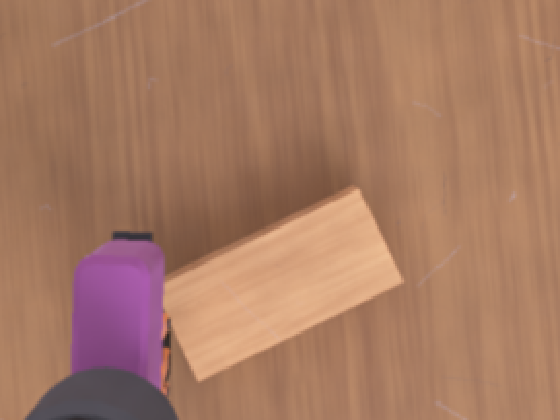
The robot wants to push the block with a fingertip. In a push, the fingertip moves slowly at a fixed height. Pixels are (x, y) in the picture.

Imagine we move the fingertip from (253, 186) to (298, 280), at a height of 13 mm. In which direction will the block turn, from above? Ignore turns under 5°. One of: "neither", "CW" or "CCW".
CW
